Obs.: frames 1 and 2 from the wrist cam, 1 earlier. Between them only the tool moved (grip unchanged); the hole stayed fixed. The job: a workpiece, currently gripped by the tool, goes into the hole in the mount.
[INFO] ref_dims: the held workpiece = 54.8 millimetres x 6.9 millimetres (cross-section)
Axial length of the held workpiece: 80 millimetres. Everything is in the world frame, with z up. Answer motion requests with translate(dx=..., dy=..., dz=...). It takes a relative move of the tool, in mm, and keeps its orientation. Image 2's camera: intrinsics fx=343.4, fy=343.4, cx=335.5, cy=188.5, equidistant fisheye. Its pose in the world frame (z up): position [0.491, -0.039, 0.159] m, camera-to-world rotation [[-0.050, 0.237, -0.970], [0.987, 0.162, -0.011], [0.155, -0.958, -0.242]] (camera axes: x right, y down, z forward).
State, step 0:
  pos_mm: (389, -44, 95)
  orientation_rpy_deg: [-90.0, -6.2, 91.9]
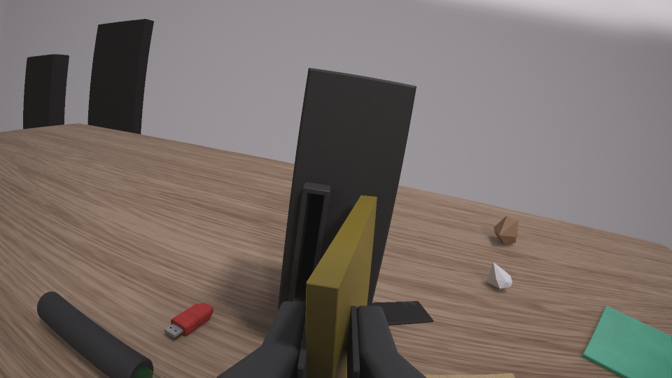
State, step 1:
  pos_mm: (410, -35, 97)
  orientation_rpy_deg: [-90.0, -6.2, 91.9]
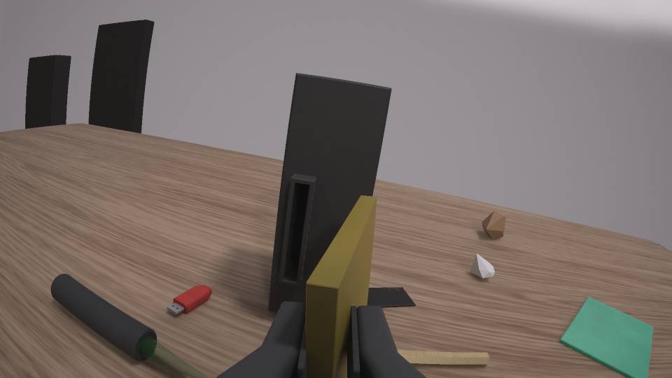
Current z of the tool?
97
